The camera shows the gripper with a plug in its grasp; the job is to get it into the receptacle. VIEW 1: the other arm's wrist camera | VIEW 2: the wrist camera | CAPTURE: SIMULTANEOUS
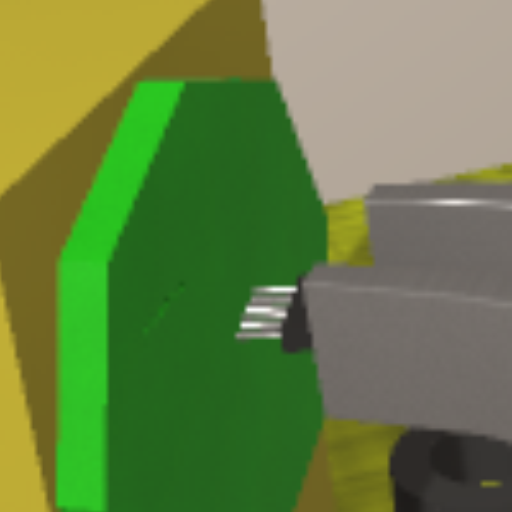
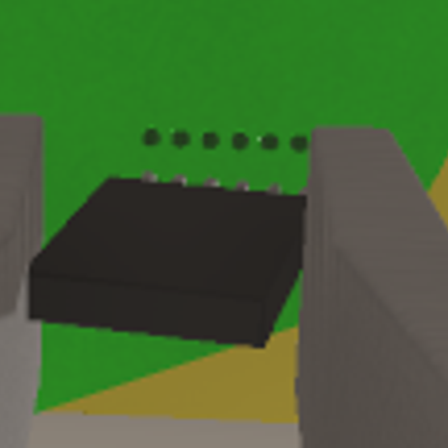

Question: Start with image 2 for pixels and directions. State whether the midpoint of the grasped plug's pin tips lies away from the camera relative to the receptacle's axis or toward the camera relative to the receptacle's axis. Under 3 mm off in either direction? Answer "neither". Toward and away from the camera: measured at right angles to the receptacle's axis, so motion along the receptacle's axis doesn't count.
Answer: neither

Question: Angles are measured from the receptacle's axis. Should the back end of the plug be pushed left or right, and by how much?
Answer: Right, 11.4°

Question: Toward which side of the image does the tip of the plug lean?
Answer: Right

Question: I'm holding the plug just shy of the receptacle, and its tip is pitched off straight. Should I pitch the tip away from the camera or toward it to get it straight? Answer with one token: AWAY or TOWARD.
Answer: TOWARD

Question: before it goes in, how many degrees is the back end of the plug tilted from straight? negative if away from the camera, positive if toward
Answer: +1.7°
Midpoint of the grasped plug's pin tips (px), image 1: (245,313)
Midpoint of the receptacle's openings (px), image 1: (163,307)
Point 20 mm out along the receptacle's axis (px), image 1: (293,316)
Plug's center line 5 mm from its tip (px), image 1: (280,312)
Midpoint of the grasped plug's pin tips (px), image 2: (227,184)
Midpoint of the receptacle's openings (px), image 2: (224,140)
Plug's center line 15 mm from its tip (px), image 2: (188,241)
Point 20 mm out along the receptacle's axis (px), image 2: (228,212)
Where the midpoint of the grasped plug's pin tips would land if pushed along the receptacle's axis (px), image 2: (224,140)
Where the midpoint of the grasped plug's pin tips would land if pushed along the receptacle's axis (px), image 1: (163,307)

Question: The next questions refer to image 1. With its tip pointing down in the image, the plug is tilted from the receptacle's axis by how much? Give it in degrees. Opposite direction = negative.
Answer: 5.3

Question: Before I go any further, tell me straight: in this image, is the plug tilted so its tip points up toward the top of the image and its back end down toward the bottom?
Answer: No
